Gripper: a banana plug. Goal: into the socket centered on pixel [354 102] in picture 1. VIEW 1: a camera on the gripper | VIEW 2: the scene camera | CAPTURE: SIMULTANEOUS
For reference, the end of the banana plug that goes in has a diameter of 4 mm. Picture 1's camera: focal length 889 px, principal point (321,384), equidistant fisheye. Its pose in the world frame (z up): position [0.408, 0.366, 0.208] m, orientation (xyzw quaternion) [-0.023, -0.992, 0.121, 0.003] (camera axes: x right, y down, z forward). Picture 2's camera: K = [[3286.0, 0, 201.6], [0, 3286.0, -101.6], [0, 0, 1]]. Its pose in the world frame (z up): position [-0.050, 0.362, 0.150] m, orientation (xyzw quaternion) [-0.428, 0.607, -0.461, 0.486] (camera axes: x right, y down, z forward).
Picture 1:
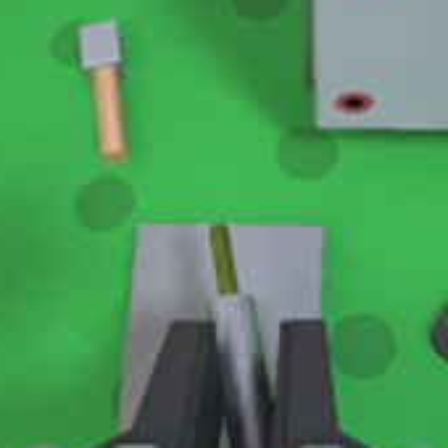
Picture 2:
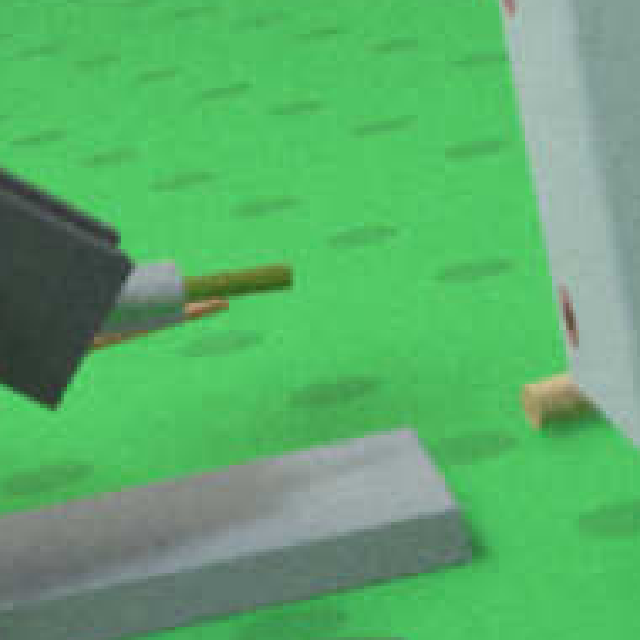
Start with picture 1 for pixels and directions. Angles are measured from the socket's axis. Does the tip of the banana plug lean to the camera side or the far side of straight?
It leans to the far side, by 7°.

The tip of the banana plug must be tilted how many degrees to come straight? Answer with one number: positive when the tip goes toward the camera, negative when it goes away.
+7°

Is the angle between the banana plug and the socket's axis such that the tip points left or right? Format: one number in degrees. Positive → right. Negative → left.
-11

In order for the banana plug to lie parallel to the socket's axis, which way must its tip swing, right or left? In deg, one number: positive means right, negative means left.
11

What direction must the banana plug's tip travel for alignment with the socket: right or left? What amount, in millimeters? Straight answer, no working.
right, 29 mm

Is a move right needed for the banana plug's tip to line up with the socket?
yes

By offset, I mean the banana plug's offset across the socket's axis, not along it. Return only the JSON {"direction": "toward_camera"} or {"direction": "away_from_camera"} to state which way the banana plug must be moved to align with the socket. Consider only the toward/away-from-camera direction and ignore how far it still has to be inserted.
{"direction": "away_from_camera"}

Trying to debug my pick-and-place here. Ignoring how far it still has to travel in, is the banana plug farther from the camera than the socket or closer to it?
Closer
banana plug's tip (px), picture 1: (218,227)
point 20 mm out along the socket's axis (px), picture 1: (355,180)
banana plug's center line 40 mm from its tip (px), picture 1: (248,409)
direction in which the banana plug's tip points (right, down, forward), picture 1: [-0.19, -0.92, 0.34]
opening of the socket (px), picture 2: (569,317)
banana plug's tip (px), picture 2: (290,275)
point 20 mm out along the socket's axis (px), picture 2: (433,348)
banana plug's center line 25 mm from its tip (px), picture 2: (130,299)
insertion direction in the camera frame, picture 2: [0.97, -0.21, 0.10]
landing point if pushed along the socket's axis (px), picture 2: (516,225)
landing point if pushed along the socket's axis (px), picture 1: (225,84)

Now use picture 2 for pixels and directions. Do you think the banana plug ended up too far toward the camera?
No

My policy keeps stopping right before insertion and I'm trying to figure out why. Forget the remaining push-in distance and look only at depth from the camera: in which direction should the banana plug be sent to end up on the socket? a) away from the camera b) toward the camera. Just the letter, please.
b
